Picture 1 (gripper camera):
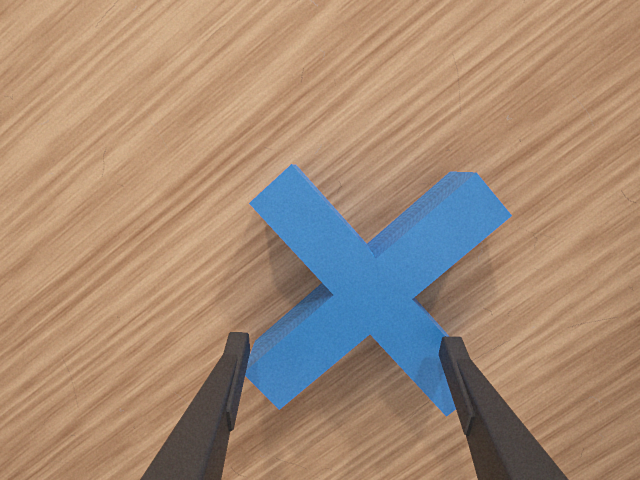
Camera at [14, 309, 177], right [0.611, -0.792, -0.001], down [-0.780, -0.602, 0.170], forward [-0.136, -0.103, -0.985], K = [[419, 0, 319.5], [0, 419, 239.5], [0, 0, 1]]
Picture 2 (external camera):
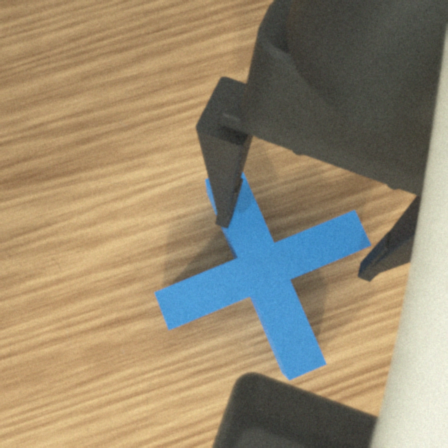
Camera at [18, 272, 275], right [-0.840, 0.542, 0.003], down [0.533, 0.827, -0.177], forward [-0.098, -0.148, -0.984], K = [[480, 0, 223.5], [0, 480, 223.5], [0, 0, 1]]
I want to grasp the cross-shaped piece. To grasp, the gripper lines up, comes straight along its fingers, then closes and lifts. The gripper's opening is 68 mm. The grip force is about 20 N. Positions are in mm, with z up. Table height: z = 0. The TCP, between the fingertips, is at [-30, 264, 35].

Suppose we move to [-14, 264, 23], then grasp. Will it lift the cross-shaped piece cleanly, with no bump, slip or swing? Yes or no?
Yes

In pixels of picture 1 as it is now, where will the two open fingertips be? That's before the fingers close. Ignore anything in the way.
[278, 296] and [456, 300]

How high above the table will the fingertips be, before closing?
23 mm

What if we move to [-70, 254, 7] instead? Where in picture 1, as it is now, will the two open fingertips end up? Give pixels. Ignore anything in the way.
[226, 395] and [381, 398]

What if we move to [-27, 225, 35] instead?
[341, 397] and [526, 400]

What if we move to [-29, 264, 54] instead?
[242, 363] and [459, 368]

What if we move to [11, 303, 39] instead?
[226, 184] and [434, 188]
